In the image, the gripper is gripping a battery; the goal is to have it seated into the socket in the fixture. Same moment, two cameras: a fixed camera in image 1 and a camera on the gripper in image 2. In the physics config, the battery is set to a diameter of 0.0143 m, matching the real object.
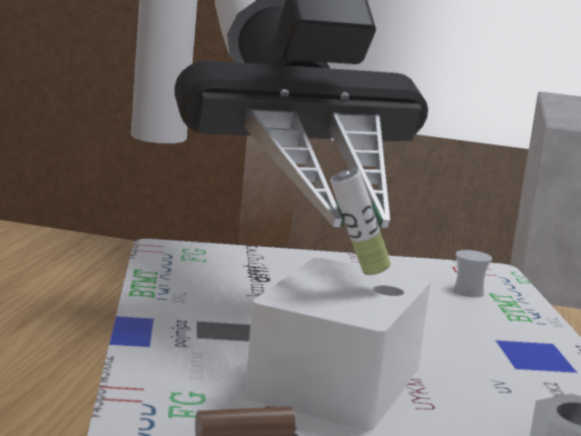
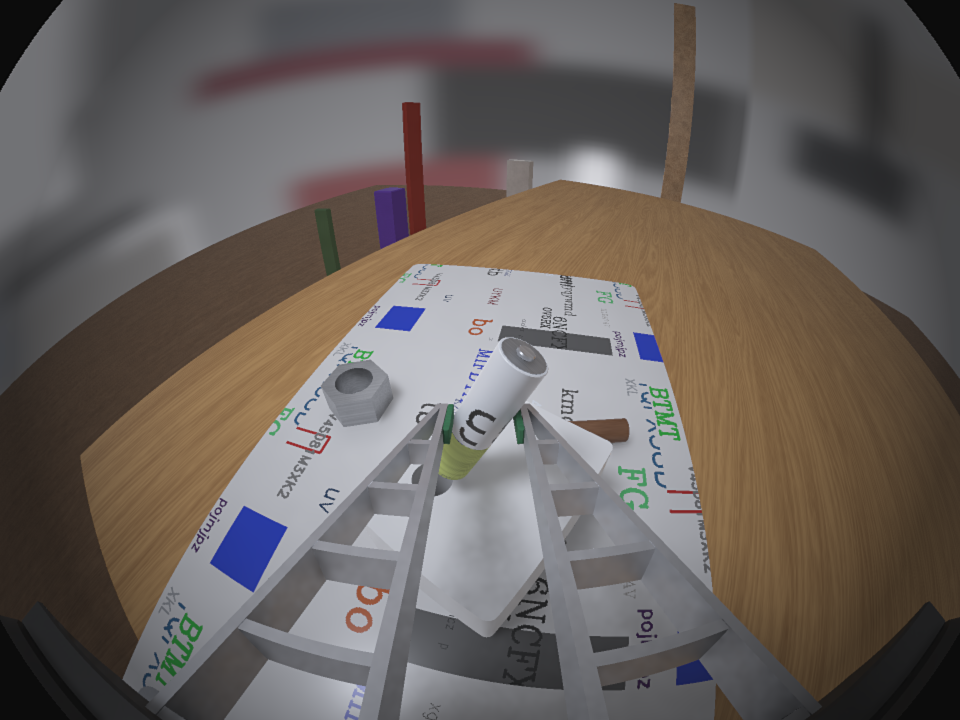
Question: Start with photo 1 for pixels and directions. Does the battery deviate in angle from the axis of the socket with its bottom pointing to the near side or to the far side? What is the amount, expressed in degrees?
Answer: 10° to the far side
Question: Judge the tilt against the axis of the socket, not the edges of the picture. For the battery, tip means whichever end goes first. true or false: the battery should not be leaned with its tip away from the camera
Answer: true
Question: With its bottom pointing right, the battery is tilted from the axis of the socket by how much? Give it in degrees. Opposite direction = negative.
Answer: 23
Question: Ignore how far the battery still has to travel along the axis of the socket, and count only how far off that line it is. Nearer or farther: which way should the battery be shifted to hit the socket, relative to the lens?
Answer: Farther
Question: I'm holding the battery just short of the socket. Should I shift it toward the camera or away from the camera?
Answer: I should shift it away from the camera.
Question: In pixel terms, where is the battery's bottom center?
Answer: (376, 268)
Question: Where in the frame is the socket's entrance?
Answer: (388, 290)
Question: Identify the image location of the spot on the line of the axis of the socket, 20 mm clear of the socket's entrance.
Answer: (393, 251)
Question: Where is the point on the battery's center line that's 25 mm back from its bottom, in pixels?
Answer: (361, 222)
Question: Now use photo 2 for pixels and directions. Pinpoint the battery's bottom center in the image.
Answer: (449, 462)
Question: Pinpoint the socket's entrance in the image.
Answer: (432, 478)
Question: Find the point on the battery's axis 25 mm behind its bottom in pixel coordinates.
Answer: (481, 417)
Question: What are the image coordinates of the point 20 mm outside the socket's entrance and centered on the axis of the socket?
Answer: (425, 445)
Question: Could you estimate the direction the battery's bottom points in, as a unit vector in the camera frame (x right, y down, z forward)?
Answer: [-0.43, 0.72, 0.55]
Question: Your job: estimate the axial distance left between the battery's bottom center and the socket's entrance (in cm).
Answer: 1.13
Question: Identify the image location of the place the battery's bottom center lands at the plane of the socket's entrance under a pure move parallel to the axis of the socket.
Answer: (452, 479)
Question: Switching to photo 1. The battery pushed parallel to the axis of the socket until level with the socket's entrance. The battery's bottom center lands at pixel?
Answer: (374, 290)
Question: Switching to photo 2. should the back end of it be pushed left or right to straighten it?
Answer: left
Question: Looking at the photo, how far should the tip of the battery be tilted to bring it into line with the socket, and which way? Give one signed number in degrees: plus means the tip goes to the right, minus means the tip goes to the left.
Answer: 25°
